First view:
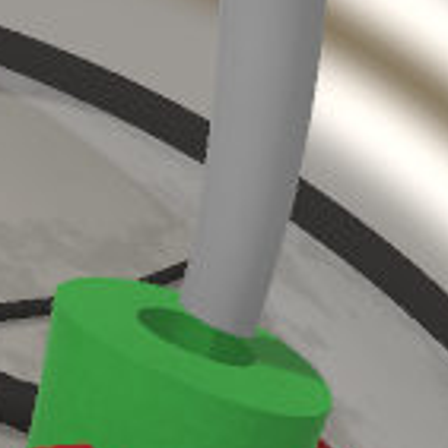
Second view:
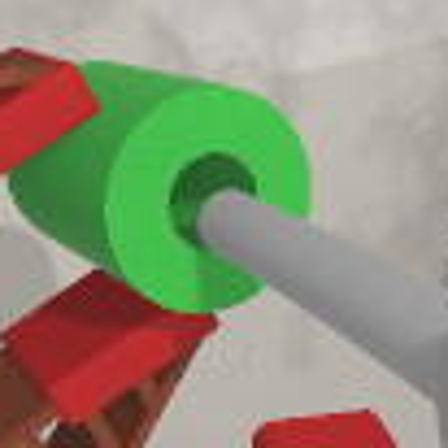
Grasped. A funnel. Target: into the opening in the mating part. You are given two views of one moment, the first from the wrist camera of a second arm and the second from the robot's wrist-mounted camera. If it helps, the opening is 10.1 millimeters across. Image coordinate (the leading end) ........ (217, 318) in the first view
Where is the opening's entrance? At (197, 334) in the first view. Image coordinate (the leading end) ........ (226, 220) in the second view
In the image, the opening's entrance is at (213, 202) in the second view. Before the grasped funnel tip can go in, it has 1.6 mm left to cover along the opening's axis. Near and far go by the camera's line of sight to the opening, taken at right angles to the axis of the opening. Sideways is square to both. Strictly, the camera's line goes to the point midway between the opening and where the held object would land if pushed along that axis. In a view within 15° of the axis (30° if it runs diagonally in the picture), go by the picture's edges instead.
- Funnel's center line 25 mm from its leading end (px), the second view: (392, 314)
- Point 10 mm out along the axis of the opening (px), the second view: (271, 227)
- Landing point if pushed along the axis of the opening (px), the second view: (218, 216)
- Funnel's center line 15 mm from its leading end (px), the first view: (258, 130)

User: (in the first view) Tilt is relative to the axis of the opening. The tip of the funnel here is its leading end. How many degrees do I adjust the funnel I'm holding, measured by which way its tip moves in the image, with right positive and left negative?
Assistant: 2°
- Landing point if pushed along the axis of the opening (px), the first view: (212, 337)
